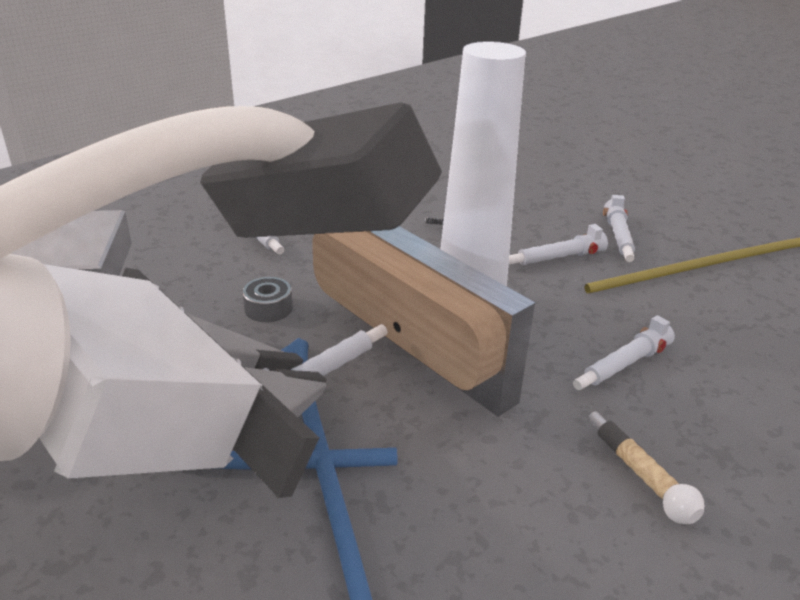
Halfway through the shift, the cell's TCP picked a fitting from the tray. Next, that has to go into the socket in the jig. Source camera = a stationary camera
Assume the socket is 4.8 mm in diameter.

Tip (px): (383, 329)
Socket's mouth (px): (397, 327)
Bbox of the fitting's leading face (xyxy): [380, 324, 387, 334]
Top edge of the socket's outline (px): (394, 321)
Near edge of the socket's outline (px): (400, 325)
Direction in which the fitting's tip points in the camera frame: [0.75, -0.42, 0.51]
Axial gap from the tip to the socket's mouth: 7 mm
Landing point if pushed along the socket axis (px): (397, 322)
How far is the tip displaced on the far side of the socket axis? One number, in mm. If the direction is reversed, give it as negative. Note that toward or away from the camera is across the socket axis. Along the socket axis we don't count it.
-1
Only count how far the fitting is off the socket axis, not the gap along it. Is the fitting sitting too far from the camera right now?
No
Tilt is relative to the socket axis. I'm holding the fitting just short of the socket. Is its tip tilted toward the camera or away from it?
Toward the camera.
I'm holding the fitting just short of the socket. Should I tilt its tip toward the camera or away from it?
Away from the camera.
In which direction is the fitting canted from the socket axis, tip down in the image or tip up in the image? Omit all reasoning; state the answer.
Up
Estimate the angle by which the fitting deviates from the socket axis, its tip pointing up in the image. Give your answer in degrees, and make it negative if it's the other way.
3
